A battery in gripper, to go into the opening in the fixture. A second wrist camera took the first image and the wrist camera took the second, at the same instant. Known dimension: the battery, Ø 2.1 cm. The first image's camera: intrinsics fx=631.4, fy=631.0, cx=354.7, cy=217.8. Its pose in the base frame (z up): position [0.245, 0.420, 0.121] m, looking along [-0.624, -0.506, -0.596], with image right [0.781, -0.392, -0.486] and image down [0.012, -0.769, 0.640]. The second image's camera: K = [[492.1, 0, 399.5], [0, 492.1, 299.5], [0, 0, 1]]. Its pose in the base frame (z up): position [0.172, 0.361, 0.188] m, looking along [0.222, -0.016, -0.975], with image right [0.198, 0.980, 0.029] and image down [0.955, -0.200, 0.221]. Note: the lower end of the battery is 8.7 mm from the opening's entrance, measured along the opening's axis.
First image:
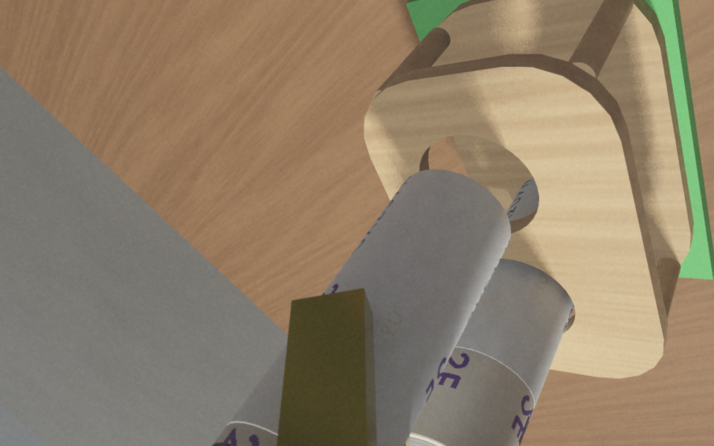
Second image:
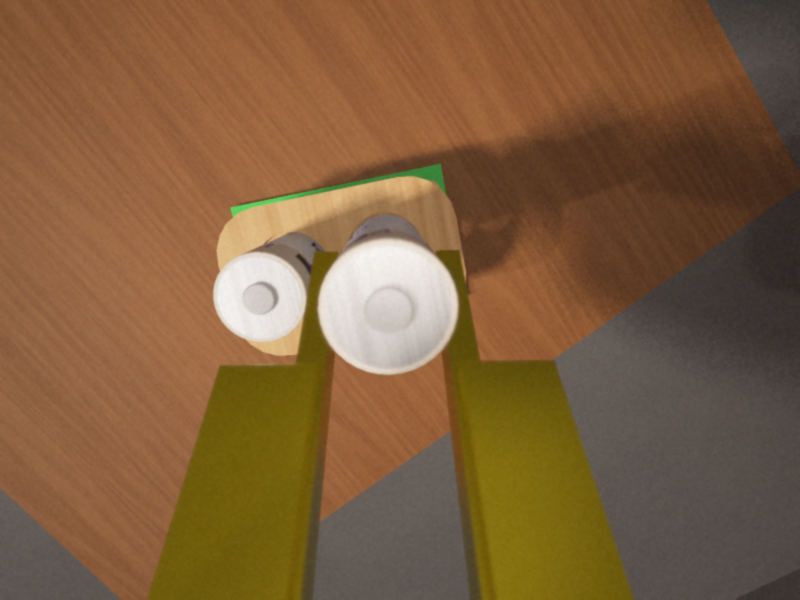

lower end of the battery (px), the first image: (453, 216)
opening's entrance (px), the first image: (476, 187)
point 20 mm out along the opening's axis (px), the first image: (431, 262)
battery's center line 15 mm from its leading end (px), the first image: (416, 275)
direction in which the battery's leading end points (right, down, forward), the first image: [0.49, -0.64, 0.60]
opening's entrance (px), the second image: (385, 250)
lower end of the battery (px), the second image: (386, 251)
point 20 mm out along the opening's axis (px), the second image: (385, 259)
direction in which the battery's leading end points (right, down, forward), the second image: [-0.03, -0.22, 0.97]
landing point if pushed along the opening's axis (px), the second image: (386, 247)
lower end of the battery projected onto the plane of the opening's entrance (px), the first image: (472, 185)
